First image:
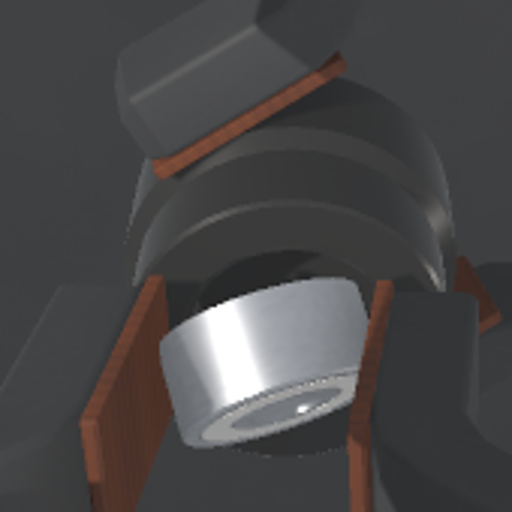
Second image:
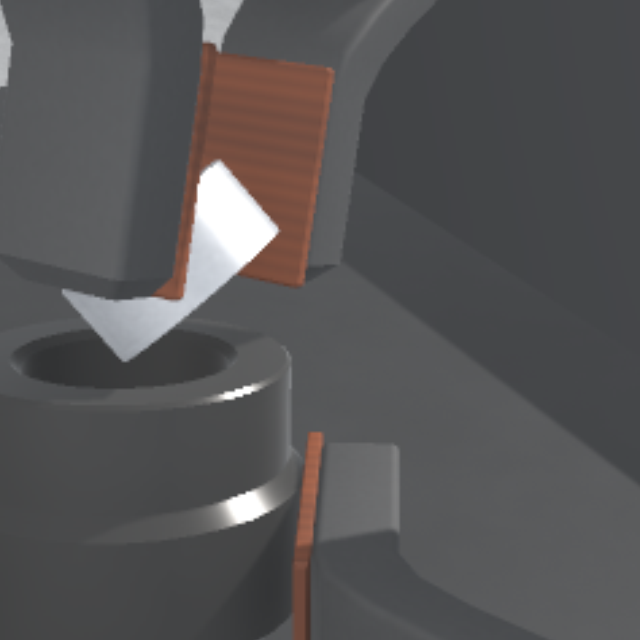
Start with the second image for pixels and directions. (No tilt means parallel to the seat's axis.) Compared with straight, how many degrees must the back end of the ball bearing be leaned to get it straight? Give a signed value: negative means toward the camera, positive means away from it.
-10.6°

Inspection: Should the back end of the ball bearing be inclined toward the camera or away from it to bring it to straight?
The back end should be inclined 10.6° toward the camera.

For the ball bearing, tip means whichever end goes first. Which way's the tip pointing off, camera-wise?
Toward the camera.

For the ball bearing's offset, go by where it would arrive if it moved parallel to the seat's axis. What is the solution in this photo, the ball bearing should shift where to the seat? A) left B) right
A

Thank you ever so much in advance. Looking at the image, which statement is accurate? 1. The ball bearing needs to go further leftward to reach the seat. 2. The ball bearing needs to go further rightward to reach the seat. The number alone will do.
1

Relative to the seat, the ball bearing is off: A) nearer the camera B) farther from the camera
A

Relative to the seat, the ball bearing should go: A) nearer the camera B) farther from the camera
B

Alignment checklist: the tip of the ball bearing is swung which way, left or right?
right

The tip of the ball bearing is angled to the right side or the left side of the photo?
It is angled to the right side.
